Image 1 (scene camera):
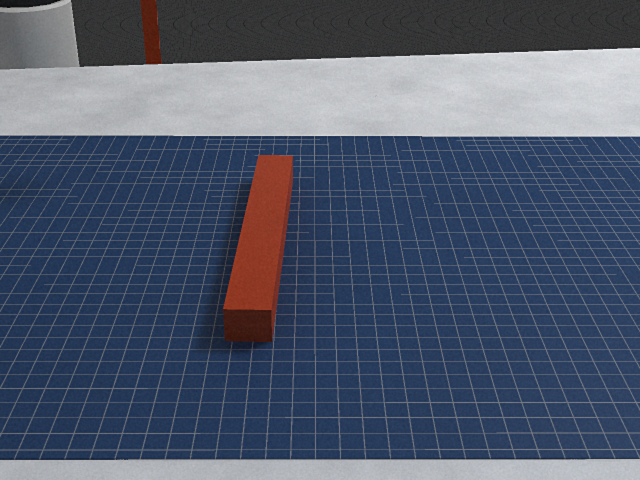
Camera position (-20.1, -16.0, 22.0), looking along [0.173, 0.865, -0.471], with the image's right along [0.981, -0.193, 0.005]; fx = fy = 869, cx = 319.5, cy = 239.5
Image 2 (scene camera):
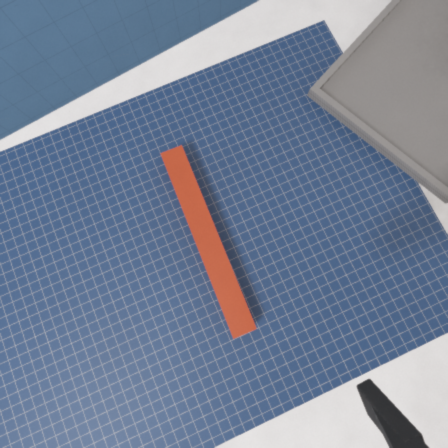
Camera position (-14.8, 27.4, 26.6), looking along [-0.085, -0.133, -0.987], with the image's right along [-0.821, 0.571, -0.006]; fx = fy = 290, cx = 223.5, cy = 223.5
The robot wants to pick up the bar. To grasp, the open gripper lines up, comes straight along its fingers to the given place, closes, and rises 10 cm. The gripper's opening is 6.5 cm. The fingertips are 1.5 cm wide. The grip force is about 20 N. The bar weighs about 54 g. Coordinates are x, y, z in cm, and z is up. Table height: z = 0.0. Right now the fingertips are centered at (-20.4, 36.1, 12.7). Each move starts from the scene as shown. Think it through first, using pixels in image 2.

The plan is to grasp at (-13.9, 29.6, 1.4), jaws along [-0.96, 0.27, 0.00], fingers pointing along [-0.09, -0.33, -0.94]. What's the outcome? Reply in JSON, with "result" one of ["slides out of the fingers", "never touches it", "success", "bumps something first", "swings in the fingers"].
Open fingertips: (195, 311) and (268, 285)
Their height above the table: 1.4 cm
Way in: clear.
The fingers overlap it by 0.5 cm from their tips.
Width at the pads: 2.1 cm
Once gripped, the pads press on it about 5° from head-on.
Weight: about 54 g
Center of mass: (206, 237)
The pads can hold that.
Answer: {"result": "success"}

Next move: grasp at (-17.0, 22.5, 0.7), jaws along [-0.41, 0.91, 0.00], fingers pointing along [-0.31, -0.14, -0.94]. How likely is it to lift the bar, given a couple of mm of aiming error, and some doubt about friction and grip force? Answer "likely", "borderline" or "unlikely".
Open fingertips: (185, 194) and (246, 230)
Their height above the table: 0.7 cm
Way in: a finger hits the bar at (178, 198).
Answer: unlikely

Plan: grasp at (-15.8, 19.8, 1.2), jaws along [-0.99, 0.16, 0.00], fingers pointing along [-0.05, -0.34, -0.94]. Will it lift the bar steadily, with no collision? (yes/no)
Open fingertips: (154, 209) and (219, 178)
Their height above the table: 1.2 cm
Way in: clear.
The fingers overlap it by 0.8 cm from their tips.
Width at the pads: 2.1 cm
Once gripped, the pads press on it head-on.
Weight: about 54 g
Center of mass: (206, 237)
The pads can hold that.
Answer: yes

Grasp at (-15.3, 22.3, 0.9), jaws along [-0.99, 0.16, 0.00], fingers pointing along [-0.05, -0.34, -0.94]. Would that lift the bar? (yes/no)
Open fingertips: (164, 235) and (230, 204)
Their height above the table: 0.9 cm
Way in: clear.
The fingers overlap it by 1.0 cm from their tips.
Width at the pads: 2.1 cm
Once gripped, the pads press on it head-on.
Weight: about 54 g
Center of mass: (206, 237)
The pads can hold that.
Answer: yes
